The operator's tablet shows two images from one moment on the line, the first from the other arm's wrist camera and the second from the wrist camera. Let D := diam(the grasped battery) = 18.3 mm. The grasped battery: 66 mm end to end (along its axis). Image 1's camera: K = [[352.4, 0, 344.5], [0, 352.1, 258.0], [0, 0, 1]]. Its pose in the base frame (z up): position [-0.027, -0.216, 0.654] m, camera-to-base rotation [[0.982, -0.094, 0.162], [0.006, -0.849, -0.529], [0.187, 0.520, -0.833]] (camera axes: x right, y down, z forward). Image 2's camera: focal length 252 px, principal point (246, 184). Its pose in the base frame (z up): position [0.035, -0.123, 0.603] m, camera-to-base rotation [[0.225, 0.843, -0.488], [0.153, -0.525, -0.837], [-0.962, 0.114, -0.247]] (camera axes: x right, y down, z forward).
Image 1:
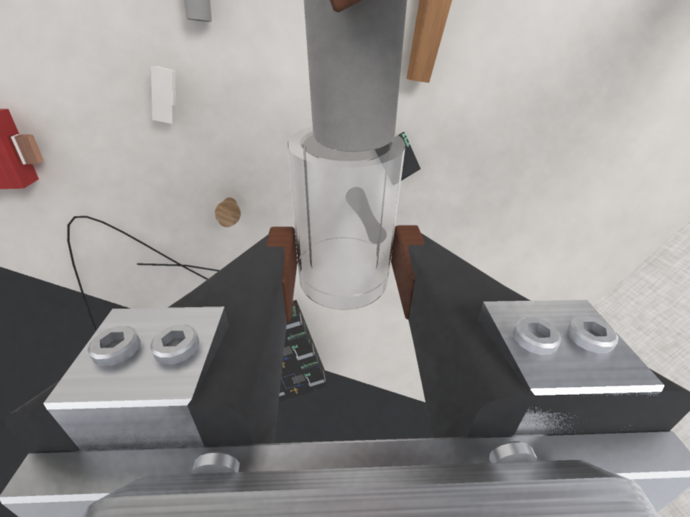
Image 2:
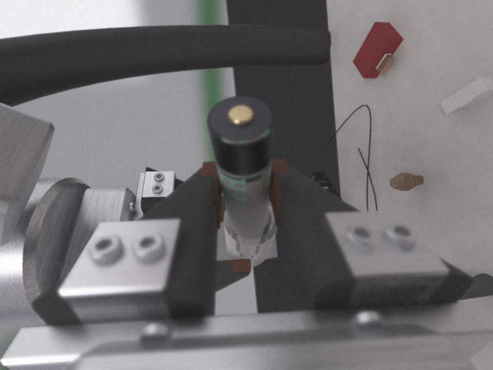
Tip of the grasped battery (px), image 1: (353, 134)
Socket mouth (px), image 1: (346, 142)
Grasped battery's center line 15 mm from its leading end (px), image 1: (354, 60)
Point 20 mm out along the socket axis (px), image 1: (348, 42)
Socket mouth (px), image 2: (251, 218)
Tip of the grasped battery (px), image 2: (248, 219)
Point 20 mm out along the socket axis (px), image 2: (253, 199)
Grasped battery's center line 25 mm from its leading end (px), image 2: (246, 193)
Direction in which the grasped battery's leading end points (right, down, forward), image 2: [0.03, 0.54, 0.84]
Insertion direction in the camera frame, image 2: [-0.03, 0.52, 0.86]
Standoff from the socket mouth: 2.4 mm
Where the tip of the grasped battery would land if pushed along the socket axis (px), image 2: (247, 221)
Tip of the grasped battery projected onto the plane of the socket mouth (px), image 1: (353, 145)
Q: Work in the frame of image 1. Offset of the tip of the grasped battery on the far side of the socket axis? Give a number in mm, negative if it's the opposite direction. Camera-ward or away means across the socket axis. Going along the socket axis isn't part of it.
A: -1.7
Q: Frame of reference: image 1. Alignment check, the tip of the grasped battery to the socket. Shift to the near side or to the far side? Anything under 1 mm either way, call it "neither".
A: Far side
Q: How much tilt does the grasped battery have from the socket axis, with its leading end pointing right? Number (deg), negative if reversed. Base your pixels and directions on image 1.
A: 1
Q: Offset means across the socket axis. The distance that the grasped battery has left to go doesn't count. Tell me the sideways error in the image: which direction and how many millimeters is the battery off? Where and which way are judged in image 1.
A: Right, 1.7 mm
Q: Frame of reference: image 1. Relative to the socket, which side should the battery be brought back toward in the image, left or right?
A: Left
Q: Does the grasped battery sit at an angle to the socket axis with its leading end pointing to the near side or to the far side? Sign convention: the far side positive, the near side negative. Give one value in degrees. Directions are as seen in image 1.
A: 4
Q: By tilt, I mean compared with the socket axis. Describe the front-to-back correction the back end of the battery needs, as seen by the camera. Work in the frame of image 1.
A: Leaning away from the camera
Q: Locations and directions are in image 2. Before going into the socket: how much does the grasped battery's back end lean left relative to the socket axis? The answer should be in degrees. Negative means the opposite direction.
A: 4
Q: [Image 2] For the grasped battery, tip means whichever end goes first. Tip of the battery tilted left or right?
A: Right
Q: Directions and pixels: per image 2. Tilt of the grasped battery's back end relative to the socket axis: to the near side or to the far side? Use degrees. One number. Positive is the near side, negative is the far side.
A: -1
